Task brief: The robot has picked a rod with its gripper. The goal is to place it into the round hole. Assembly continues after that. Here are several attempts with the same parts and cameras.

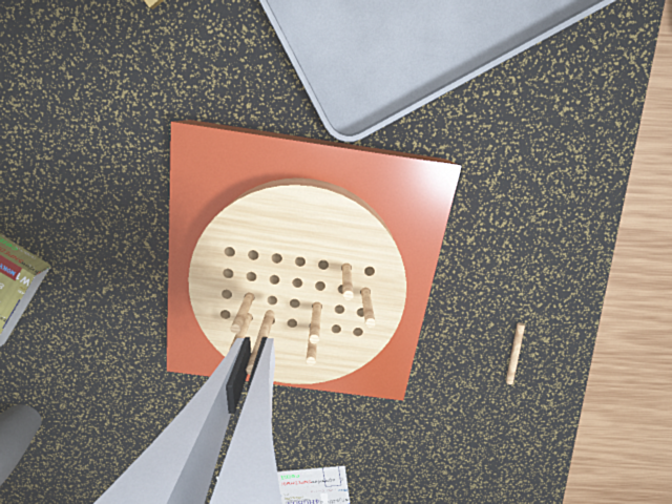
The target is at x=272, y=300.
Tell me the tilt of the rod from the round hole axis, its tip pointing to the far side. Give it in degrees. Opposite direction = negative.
0
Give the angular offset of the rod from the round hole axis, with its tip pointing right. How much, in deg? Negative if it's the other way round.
0
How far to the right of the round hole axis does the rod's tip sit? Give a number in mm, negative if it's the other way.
1.0

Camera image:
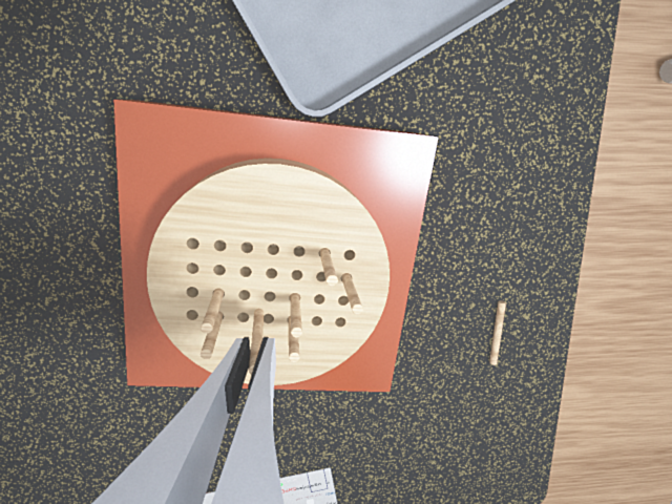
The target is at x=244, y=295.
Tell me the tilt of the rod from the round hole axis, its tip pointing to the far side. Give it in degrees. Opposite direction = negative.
-1
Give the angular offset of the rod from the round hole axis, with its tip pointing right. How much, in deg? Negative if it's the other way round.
-1
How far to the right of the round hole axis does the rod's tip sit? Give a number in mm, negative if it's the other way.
8.0

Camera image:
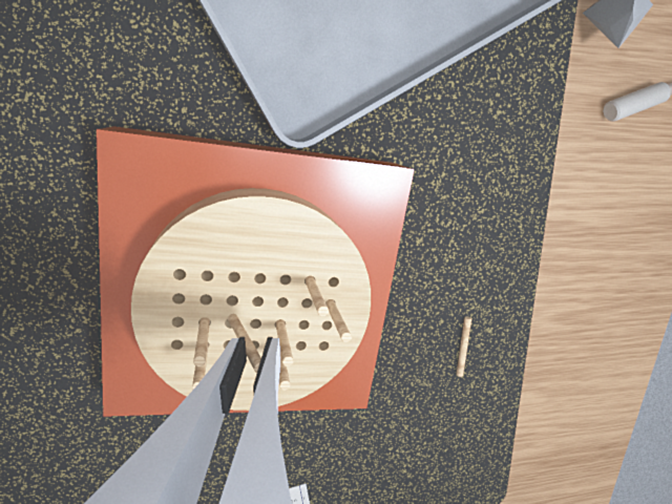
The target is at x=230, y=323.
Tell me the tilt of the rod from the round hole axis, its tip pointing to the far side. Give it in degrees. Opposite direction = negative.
1
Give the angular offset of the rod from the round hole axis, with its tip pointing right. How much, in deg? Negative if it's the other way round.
-13
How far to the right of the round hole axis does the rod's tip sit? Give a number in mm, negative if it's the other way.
0.8

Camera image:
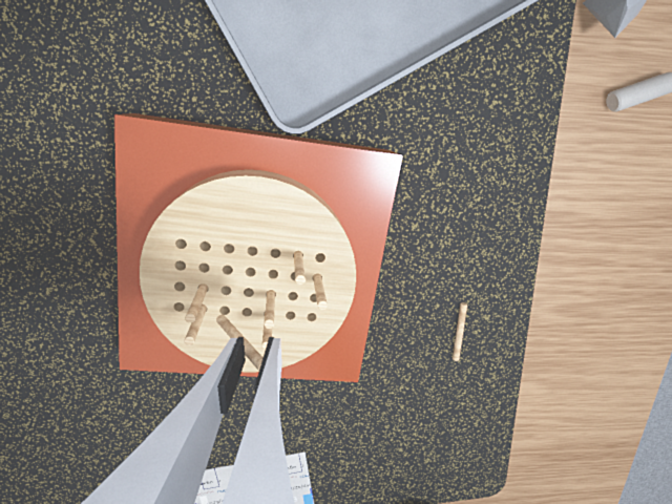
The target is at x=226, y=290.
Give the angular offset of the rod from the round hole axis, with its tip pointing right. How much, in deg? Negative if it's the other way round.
-27
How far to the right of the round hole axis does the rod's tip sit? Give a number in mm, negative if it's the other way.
1.4

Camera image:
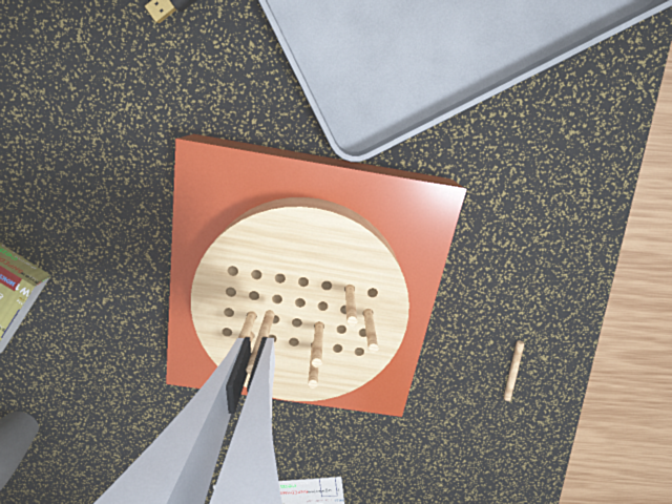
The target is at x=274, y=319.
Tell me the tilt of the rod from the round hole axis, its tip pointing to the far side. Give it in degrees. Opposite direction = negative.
1
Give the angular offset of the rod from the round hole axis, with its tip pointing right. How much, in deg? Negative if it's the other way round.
0
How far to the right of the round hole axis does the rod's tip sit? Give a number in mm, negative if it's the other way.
-2.9

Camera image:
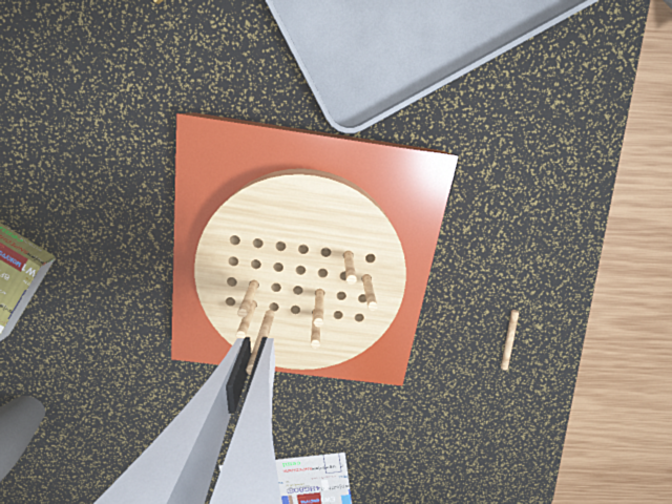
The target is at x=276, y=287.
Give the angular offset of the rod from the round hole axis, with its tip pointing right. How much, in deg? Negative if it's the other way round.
1
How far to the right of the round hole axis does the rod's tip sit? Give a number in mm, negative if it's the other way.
0.5

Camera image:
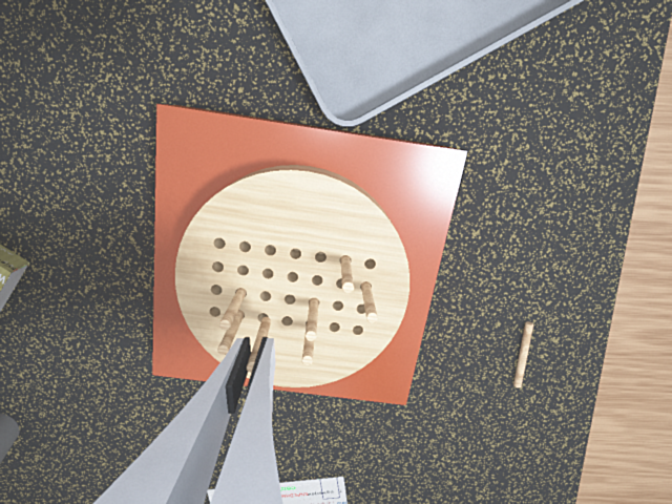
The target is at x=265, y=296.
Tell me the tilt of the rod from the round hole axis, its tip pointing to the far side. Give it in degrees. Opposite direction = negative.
5
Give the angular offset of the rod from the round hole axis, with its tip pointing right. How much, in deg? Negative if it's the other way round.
0
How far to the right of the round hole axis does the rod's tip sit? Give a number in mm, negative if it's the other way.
4.2

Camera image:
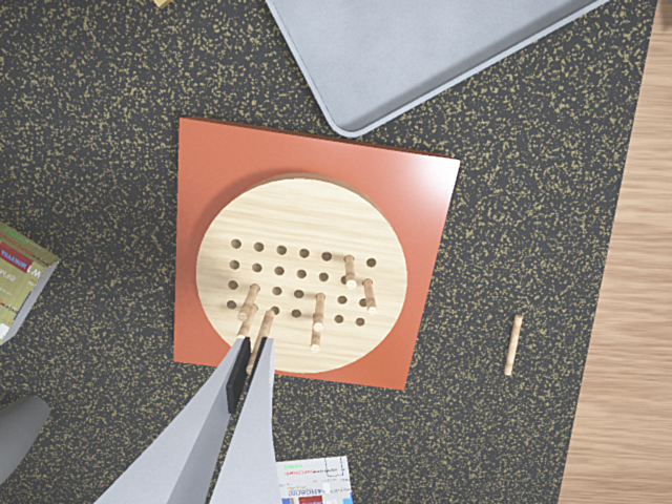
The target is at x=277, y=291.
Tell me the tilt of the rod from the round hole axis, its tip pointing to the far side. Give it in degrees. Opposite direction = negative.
0
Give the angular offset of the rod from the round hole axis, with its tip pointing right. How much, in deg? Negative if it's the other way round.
0
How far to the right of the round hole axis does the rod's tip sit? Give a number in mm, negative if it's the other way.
0.0
